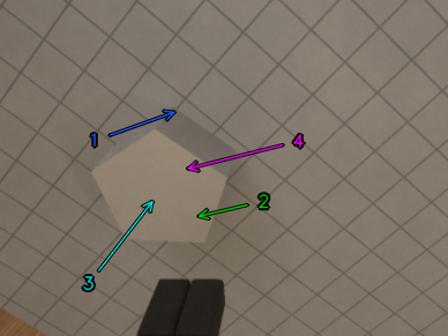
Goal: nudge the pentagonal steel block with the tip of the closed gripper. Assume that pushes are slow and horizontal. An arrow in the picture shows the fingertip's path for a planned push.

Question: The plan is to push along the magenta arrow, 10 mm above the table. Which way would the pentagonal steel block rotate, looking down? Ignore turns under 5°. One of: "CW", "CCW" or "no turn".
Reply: no turn
